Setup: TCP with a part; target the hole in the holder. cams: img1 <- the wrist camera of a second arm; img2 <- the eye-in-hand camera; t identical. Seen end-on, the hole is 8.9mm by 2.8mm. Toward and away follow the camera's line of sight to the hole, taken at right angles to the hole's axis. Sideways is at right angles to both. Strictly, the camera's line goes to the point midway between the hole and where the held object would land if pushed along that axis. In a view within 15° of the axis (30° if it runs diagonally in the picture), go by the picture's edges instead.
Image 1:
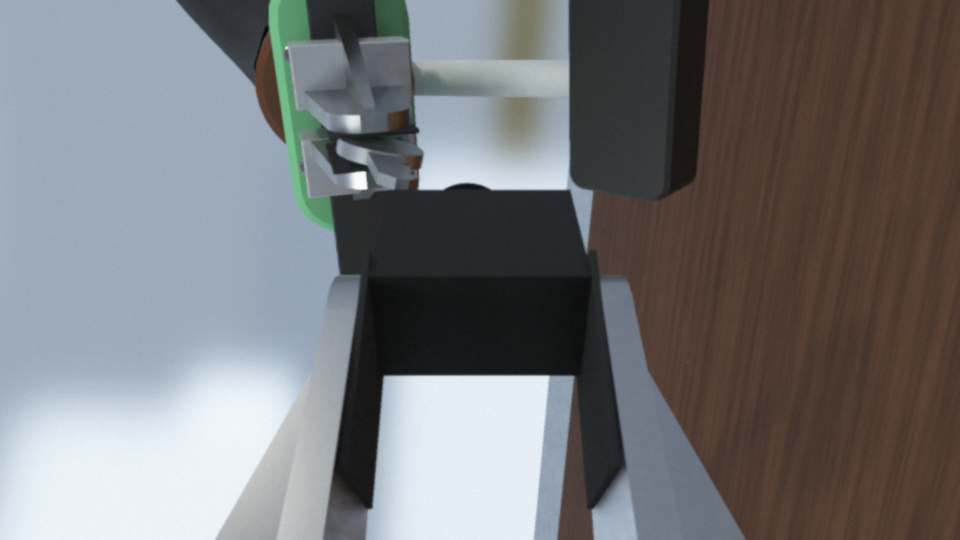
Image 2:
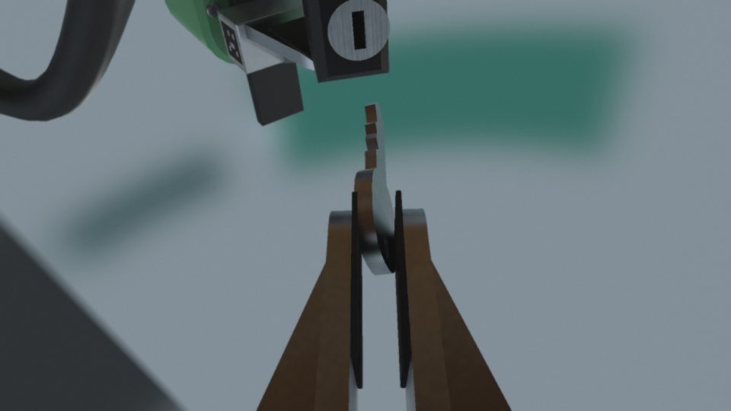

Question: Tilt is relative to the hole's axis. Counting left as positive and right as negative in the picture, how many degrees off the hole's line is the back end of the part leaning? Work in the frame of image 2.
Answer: 15°
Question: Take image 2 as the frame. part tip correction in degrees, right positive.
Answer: -15
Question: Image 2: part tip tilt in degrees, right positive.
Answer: 15
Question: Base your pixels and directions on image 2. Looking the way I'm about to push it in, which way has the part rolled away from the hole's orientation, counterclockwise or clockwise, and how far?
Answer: Counterclockwise, 14°.
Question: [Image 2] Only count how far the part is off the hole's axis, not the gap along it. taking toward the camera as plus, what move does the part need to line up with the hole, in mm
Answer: +12 mm
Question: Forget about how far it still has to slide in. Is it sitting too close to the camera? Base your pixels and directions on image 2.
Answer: No
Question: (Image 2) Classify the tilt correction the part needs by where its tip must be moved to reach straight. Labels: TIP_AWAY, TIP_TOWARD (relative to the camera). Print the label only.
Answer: TIP_AWAY
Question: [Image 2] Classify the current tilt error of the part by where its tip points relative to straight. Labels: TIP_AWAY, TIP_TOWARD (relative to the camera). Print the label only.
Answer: TIP_TOWARD
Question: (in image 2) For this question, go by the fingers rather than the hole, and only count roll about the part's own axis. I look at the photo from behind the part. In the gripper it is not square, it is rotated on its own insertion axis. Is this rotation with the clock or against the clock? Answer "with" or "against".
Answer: against
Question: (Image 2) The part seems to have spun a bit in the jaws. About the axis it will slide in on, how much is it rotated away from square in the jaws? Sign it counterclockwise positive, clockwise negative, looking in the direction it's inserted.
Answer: 14°
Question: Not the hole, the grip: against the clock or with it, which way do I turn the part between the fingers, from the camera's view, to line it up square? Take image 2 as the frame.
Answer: with
